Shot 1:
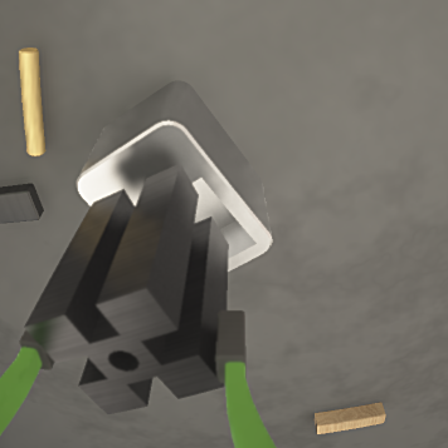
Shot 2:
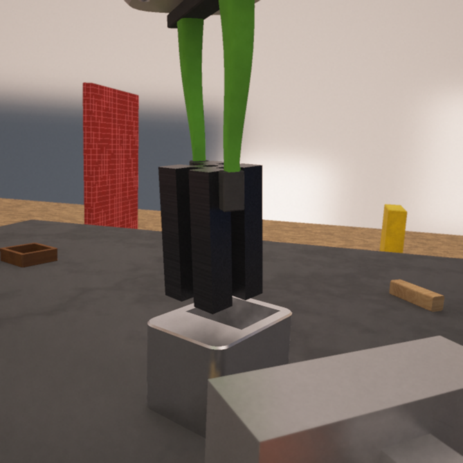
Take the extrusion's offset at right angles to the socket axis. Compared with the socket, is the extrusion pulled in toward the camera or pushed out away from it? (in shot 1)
Pulled in

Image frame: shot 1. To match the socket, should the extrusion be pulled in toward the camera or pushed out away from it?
Pushed out

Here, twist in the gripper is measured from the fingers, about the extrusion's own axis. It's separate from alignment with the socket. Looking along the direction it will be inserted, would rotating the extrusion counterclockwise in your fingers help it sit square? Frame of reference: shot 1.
No

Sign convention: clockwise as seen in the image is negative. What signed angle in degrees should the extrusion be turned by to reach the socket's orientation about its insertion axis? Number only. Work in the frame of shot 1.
8

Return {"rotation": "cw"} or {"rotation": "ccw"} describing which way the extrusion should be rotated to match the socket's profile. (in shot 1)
{"rotation": "ccw"}

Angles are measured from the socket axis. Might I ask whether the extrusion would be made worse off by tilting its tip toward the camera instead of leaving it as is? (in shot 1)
No

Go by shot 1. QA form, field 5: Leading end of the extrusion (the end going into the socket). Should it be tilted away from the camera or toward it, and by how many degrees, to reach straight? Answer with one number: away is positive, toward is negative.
-4°

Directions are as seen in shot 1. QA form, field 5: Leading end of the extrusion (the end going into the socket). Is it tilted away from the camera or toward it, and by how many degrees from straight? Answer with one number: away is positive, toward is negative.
4°

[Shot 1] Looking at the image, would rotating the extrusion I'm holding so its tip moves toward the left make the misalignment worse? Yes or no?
No

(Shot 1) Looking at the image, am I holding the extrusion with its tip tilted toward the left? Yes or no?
No

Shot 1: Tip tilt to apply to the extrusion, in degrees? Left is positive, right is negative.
+3°

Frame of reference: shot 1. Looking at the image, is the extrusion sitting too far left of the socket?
Yes

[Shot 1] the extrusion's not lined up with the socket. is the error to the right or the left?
to the left
